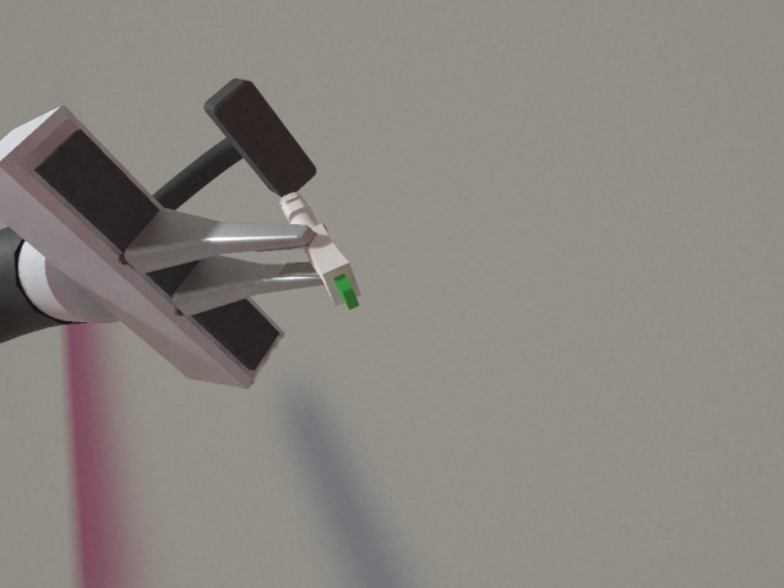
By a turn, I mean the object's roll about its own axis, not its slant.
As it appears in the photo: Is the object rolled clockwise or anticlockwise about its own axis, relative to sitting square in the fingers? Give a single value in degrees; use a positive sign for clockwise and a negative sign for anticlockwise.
16
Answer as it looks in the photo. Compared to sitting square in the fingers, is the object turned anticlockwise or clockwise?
Clockwise
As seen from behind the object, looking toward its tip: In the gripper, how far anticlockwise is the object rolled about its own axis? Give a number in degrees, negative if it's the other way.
16
